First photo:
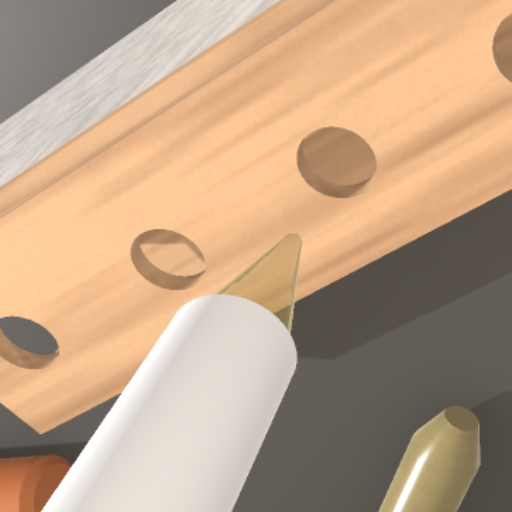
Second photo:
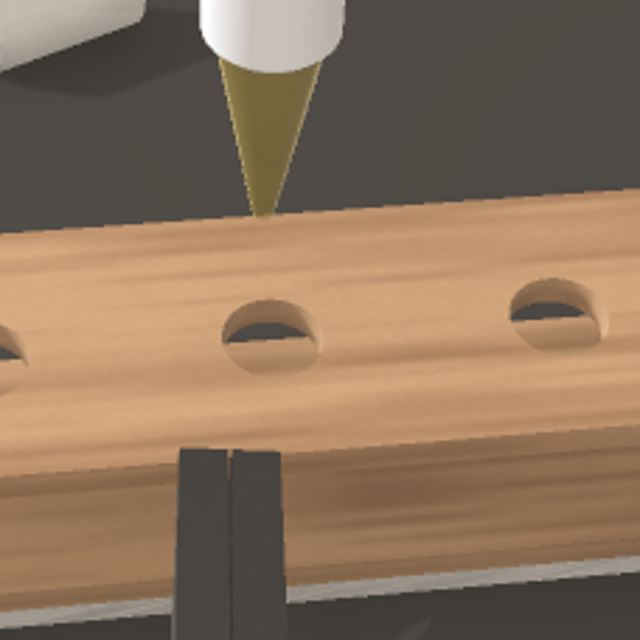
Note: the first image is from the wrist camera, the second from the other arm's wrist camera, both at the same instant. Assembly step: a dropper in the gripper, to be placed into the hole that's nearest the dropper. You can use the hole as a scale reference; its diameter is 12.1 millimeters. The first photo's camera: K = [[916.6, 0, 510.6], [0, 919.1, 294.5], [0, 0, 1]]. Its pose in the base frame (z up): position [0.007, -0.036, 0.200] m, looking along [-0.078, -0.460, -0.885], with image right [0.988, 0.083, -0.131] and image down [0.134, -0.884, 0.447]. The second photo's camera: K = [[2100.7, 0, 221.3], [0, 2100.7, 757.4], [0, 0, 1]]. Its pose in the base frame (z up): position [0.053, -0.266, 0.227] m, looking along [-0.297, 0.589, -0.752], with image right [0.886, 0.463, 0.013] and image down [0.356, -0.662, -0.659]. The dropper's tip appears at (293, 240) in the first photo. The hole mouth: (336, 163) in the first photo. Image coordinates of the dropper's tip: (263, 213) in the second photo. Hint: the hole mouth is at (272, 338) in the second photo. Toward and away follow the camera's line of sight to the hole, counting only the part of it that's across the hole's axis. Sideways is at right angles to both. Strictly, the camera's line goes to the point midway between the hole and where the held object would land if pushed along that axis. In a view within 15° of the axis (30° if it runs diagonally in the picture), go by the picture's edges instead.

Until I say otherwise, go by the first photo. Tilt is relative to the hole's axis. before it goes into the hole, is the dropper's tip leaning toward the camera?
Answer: no
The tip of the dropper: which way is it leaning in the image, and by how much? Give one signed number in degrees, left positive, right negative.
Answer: -4.2°
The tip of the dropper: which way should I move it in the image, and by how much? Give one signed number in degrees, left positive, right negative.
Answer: 4.2°
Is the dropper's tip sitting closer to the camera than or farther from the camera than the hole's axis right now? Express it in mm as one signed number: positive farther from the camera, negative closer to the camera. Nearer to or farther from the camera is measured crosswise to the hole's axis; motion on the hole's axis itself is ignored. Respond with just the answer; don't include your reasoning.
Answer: 1.5
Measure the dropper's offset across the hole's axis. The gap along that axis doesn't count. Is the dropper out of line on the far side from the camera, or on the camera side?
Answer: On the far side from the camera, 1.5 mm.
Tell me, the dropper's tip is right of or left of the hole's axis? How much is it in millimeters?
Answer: Left, 1.8 mm
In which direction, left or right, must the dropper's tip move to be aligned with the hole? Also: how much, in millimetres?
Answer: Right, 1.8 mm
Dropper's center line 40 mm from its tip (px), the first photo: (178, 446)
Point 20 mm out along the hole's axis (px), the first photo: (309, 236)
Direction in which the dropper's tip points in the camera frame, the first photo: [0.08, -0.54, 0.84]
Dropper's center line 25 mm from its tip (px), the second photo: (272, 18)
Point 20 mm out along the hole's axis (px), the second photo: (284, 216)
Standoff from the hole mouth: 20.1 mm
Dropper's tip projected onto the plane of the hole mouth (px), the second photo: (253, 335)
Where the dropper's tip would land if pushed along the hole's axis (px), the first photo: (322, 167)
